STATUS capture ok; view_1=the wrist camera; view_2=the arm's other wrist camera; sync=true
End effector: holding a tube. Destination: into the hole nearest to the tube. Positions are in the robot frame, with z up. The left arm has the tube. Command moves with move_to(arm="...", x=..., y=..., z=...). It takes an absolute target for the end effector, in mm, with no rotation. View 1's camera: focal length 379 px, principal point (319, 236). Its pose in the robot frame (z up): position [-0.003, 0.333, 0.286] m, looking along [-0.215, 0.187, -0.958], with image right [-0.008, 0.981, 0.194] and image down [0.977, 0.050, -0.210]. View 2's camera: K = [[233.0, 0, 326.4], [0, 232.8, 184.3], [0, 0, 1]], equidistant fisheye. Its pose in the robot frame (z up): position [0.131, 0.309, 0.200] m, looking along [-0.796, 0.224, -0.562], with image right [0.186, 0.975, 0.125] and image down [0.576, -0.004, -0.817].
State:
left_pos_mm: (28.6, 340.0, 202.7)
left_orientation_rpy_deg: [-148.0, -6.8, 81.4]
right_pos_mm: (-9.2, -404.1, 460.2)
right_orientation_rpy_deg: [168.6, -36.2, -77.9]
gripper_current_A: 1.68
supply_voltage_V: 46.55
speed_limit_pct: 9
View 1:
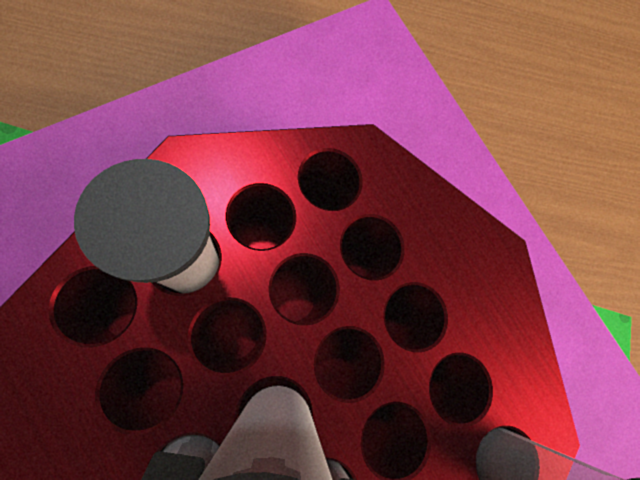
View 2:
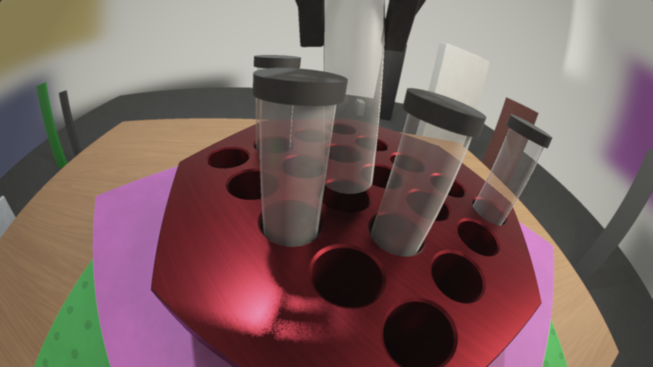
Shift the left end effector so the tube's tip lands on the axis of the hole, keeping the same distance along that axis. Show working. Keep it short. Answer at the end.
Now at (28.6, 340.0, 202.7)
Move by (0.0, -0.1, 0.0)
x: 28.6 + 0.0 = 28.6
y: 340.0 - 0.1 = 339.9
z: 202.7 + 0.0 = 202.7
=> move_to(arm="left", x=28.6, y=339.9, z=202.7)

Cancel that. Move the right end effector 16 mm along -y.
move_to(arm="right", x=-9.2, y=-420.1, z=460.2)
